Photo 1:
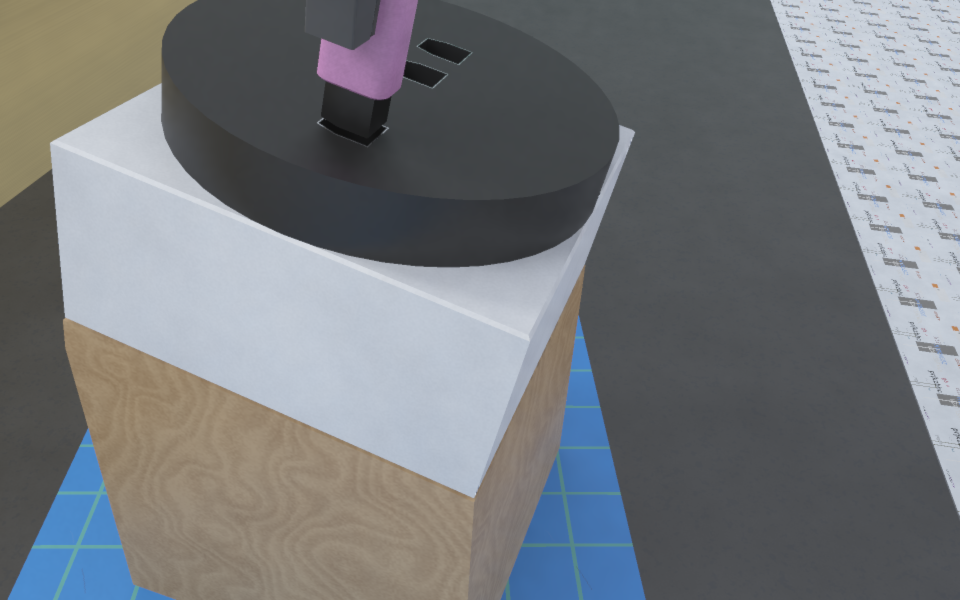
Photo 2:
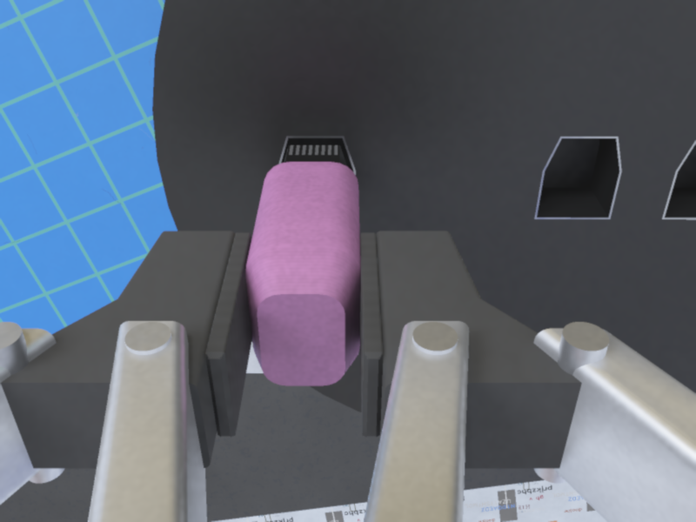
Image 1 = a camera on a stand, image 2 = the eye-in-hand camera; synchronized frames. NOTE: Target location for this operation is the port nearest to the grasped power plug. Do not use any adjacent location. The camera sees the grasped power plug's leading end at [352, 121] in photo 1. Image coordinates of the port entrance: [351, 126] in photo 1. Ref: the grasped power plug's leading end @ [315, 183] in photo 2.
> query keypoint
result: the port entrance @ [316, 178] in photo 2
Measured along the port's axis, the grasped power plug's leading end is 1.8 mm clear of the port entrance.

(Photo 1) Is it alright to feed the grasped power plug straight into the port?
Yes. It's lined up and straight, so push it straight in.
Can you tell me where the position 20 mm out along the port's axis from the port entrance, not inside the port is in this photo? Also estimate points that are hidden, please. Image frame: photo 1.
[362, 57]
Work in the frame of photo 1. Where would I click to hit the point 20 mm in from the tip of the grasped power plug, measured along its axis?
[364, 51]
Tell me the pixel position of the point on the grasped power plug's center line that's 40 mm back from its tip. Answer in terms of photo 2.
[303, 334]
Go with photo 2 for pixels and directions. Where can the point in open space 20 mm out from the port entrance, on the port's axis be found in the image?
[311, 239]
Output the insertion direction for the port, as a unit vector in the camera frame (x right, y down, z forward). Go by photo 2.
[0.00, -0.56, 0.83]
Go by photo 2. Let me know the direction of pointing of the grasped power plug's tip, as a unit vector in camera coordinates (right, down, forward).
[0.00, -0.56, 0.83]
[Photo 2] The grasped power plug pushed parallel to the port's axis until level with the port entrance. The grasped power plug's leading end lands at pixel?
[315, 178]
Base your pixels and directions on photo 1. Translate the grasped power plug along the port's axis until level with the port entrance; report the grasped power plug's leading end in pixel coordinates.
[351, 127]
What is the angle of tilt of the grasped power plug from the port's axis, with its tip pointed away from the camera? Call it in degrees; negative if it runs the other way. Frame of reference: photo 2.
0
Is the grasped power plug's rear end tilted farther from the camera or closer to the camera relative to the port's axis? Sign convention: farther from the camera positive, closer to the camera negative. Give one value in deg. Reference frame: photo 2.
0
